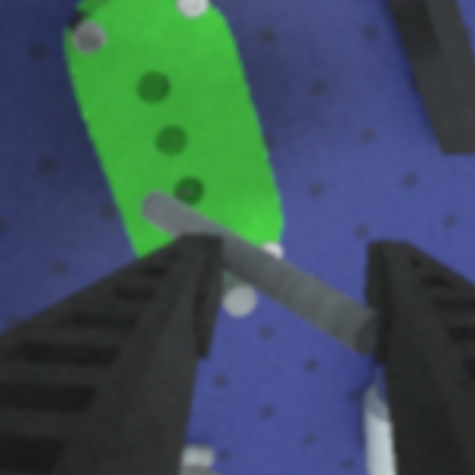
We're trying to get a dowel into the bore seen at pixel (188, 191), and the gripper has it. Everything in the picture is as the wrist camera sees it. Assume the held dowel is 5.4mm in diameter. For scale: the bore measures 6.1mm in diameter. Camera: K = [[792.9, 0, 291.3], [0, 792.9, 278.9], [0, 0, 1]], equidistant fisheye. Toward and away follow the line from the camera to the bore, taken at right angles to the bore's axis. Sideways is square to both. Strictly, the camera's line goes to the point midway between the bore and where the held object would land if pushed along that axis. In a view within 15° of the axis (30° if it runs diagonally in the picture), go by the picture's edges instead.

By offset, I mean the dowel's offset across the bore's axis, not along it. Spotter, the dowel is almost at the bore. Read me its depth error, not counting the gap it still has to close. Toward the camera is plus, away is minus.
+8.8 mm
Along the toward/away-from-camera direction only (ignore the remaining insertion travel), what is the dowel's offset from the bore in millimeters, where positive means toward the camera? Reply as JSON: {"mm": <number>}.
{"mm": 8.8}
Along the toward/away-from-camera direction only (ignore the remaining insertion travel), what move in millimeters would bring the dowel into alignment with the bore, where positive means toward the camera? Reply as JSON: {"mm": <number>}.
{"mm": -8.8}
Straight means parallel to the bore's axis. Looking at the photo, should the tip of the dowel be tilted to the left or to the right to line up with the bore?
To the right.
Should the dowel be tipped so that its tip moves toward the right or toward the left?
Its tip should move toward the right.
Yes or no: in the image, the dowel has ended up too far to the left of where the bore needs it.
Yes
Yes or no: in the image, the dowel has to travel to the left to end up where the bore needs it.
No
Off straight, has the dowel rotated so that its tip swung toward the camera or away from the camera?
Toward the camera
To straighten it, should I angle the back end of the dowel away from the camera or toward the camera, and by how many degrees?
Toward the camera, 10.3 degrees
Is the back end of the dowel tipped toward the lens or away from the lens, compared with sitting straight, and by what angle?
Away from the lens, 10.3°
